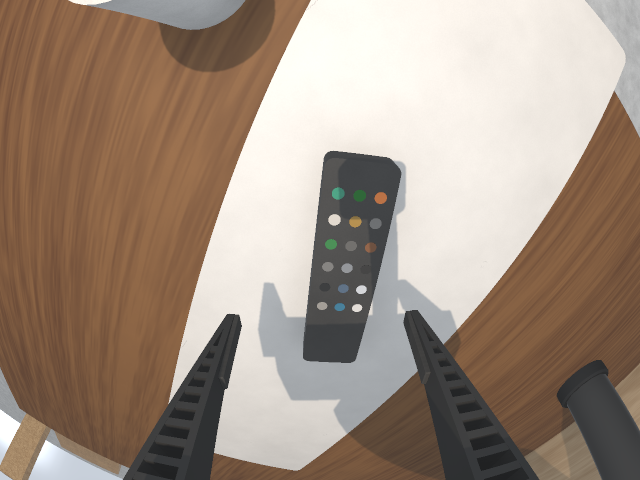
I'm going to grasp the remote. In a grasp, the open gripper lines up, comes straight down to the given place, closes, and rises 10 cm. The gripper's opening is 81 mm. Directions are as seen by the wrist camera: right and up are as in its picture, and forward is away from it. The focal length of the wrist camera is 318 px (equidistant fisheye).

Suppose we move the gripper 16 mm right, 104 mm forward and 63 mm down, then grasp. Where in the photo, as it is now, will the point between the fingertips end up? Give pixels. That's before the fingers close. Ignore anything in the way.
(340, 360)

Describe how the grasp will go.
The fingers miss it, and close on air.

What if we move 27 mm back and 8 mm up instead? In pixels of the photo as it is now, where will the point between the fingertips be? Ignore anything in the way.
(323, 318)

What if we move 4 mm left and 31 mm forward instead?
(315, 306)

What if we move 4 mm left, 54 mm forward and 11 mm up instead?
(315, 283)

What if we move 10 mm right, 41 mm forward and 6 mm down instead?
(338, 312)
